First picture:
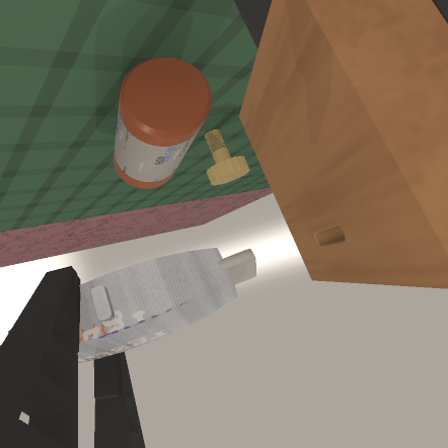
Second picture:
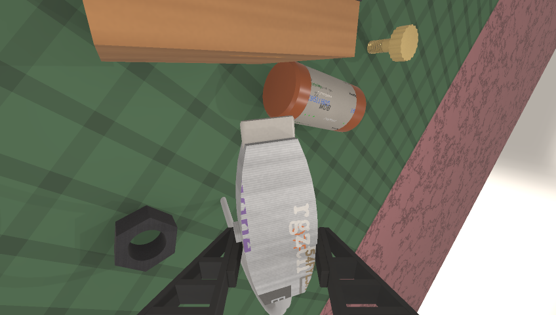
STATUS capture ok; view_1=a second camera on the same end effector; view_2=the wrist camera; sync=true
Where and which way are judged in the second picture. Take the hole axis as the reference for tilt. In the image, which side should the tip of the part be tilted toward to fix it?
Right
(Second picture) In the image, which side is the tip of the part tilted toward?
Left
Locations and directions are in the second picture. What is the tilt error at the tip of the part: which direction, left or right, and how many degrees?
Left, 3°
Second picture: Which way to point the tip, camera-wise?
Toward the camera.
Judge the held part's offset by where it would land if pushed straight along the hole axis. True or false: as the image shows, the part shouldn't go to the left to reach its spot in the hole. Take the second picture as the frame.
False
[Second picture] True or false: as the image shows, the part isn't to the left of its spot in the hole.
True
